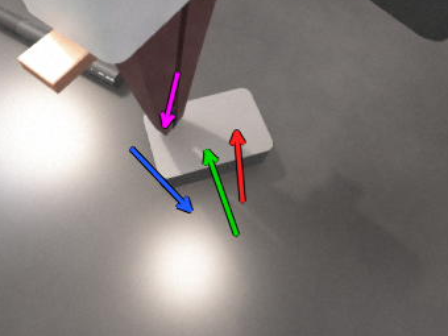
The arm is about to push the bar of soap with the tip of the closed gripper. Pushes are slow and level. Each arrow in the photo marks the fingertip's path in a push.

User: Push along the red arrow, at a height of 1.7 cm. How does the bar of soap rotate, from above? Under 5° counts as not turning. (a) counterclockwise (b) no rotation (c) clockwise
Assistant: a
